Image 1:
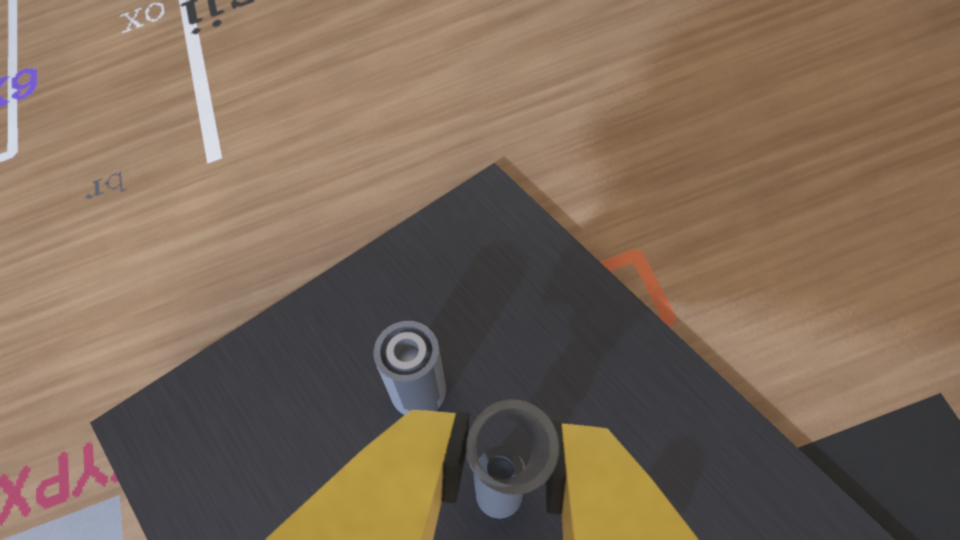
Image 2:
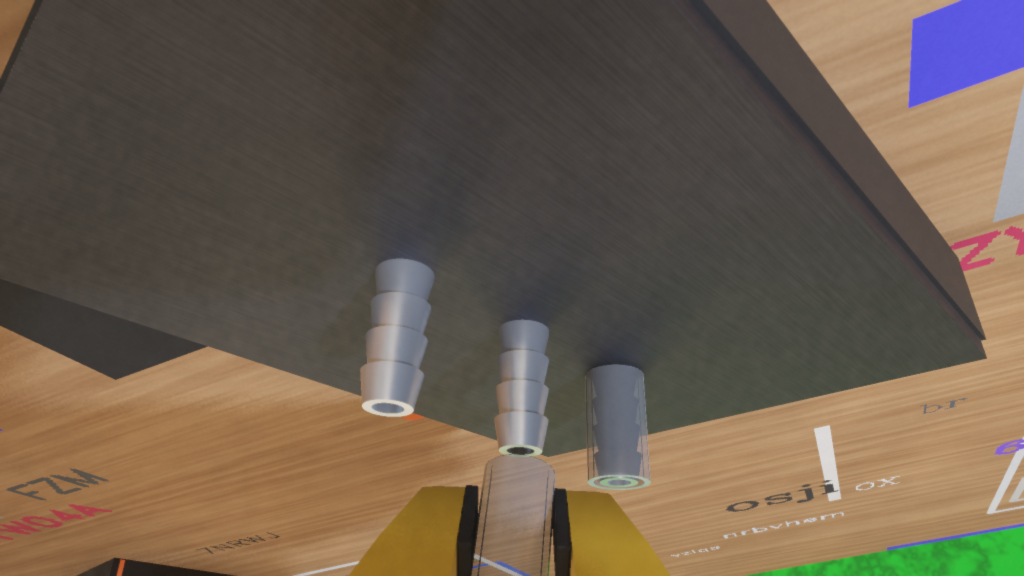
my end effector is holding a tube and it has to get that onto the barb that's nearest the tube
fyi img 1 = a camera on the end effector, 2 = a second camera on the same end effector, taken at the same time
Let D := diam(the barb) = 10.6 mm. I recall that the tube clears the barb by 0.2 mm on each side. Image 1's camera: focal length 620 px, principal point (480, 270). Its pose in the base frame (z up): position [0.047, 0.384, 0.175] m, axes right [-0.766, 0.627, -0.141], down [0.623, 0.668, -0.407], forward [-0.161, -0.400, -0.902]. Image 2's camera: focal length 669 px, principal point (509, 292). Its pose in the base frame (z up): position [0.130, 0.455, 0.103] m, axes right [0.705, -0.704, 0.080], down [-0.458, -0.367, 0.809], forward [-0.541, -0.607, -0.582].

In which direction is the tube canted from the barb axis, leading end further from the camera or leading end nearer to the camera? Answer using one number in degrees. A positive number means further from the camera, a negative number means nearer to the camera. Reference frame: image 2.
13
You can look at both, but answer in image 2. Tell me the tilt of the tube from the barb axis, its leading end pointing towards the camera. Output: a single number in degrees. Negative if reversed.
-13
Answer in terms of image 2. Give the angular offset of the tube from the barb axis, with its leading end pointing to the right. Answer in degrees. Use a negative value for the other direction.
4
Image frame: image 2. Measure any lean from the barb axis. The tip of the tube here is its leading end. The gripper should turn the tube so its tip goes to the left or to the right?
So the tip goes to the left.
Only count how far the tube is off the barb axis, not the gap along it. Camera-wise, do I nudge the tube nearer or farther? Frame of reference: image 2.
nearer
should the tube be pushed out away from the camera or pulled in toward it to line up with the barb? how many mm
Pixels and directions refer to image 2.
pulled in toward the camera, 2.9 mm
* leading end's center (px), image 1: (502, 448)
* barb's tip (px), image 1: (500, 467)
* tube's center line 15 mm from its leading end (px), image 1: (508, 447)
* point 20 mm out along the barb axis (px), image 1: (502, 439)
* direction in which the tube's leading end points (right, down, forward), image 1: [-0.03, 0.29, 0.96]
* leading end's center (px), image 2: (520, 471)
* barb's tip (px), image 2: (520, 450)
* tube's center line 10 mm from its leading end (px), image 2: (514, 521)
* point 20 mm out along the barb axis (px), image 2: (517, 564)
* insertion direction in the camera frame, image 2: [0.04, -0.87, 0.49]
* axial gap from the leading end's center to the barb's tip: 3.1 mm
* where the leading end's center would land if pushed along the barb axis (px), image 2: (520, 455)
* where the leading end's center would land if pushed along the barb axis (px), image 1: (501, 452)
